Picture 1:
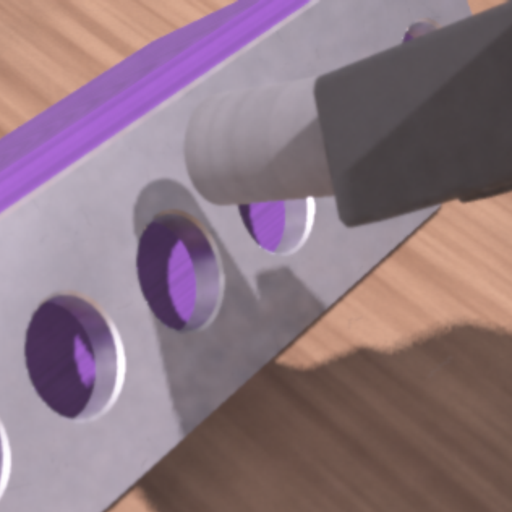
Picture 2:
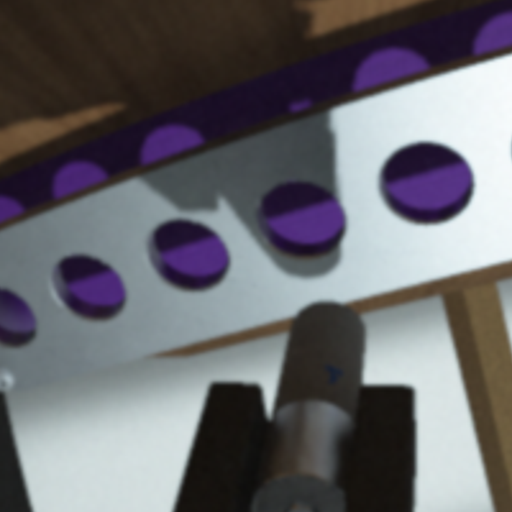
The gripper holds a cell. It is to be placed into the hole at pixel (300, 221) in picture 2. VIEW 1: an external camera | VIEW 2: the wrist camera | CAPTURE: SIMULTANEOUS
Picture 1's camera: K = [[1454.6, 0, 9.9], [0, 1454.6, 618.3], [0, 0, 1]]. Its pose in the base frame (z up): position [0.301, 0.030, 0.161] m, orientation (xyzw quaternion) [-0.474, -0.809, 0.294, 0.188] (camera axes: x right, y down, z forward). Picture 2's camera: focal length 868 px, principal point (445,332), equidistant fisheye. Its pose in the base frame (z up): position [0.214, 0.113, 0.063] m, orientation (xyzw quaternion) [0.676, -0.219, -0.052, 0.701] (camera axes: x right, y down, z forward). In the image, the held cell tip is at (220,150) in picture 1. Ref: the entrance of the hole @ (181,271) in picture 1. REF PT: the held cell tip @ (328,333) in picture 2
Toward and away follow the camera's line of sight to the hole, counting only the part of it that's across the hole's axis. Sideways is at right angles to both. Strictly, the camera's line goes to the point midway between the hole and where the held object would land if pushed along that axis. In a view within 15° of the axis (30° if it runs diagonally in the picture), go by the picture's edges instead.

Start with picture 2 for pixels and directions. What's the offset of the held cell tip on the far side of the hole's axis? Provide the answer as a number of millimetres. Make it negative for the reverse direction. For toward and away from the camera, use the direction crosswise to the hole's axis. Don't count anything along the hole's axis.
11.3
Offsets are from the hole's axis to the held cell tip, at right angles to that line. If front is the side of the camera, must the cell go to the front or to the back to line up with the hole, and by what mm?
To the front, 11.3 mm.
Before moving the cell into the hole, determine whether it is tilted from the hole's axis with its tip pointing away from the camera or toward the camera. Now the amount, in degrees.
10° away
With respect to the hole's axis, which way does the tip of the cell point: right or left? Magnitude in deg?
0°
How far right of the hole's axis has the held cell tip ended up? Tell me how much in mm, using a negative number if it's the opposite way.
9.8
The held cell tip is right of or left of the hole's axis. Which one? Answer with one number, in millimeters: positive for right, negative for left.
9.8
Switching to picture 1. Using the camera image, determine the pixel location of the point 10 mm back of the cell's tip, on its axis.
(277,143)
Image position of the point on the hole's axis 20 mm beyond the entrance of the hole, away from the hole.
(286,241)
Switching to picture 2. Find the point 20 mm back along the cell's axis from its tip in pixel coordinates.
(319,393)
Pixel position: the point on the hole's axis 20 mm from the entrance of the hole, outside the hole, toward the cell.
(283,282)
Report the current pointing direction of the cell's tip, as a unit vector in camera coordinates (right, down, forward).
[-0.04, -0.49, 0.87]
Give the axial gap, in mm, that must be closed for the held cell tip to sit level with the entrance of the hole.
17.5 mm
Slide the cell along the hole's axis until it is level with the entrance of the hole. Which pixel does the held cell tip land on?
(338,278)
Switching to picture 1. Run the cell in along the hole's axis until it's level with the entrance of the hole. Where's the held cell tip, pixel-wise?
(129,184)
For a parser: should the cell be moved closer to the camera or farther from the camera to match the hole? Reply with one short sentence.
It should be moved farther from the camera.
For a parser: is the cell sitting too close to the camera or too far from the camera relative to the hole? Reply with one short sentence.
It is too close to the camera.
